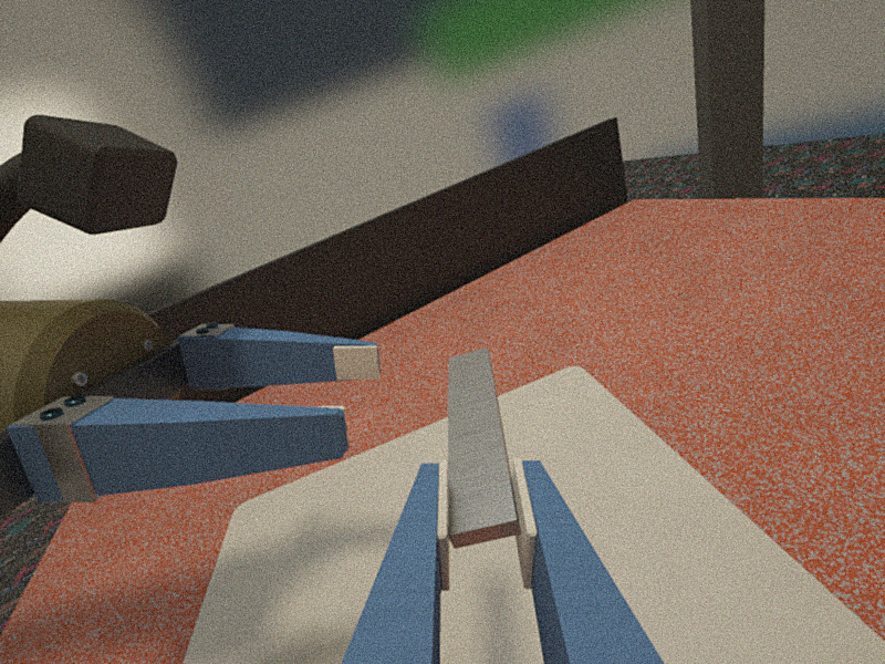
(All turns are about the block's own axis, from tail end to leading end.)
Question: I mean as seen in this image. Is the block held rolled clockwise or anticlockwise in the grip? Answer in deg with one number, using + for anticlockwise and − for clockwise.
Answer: 16
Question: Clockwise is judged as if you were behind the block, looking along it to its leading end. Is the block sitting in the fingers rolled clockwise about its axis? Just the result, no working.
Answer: no
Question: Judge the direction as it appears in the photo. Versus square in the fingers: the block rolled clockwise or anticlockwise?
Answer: anticlockwise
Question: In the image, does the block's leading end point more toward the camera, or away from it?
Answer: away
